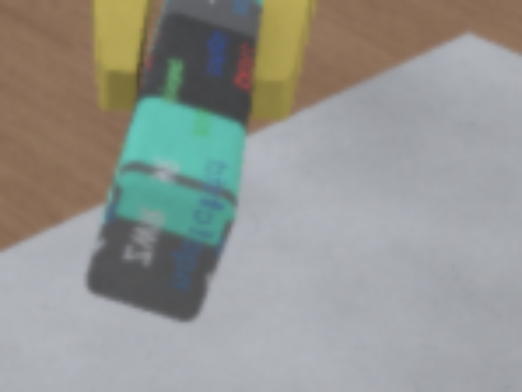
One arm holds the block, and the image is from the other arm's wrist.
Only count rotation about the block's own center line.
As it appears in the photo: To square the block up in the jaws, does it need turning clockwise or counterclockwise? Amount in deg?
13.7 degrees counterclockwise
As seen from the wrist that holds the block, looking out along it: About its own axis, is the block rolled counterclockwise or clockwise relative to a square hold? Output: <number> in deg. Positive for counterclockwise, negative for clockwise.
13.7
